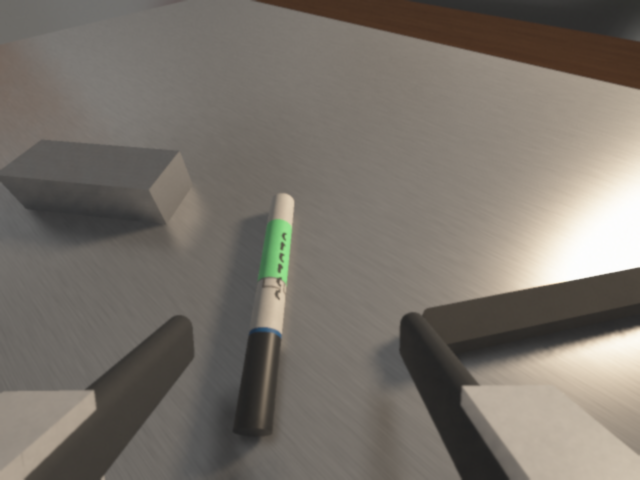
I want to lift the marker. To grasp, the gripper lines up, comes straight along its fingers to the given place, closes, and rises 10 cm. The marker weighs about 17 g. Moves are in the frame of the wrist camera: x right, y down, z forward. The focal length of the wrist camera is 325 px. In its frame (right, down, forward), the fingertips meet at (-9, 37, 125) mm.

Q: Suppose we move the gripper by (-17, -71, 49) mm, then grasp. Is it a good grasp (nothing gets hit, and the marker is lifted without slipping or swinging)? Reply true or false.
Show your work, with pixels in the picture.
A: Open fingertips: (198, 178) and (344, 176)
Their height above the table: 51 mm
Way in: clear.
Between the pads: nothing. They close 36 mm to the side of it.
Answer: false
